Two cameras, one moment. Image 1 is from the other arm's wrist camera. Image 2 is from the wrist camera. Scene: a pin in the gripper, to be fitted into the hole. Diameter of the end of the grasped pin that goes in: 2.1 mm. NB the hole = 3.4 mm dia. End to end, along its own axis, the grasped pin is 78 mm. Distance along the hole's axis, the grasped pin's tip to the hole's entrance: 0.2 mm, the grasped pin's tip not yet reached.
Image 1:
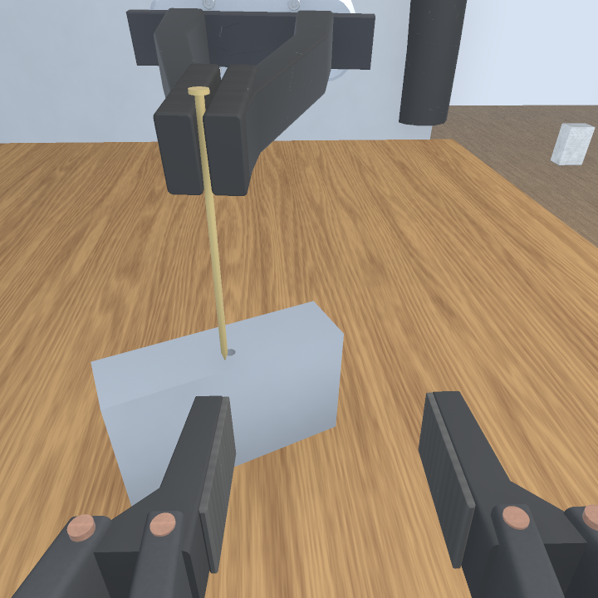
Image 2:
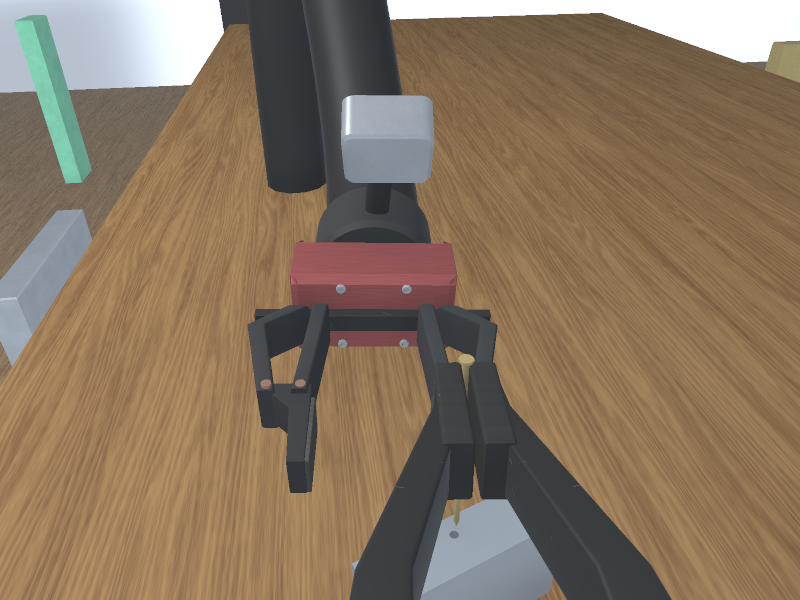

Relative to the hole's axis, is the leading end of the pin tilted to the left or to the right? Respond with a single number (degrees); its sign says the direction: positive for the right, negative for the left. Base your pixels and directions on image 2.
0
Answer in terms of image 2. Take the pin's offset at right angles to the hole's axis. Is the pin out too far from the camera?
Yes
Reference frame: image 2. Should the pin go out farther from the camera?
No
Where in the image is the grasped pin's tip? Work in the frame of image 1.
(225, 359)
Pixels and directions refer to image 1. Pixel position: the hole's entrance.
(230, 352)
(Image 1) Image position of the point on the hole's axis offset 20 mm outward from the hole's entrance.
(225, 300)
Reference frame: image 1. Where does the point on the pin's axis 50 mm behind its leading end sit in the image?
(210, 210)
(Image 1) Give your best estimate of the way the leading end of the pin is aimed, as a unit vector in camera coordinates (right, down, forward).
[-0.02, 0.83, 0.56]
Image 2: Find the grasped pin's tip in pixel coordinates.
(456, 525)
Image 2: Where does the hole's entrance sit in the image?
(454, 534)
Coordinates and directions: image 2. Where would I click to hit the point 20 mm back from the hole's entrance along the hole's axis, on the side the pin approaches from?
(456, 498)
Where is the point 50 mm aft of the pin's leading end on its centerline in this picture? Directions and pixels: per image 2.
(462, 427)
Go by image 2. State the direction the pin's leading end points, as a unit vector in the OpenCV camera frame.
[0.01, 0.84, 0.54]
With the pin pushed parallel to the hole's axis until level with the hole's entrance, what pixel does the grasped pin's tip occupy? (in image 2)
(456, 525)
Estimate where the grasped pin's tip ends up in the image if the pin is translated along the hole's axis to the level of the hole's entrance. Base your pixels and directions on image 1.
(225, 360)
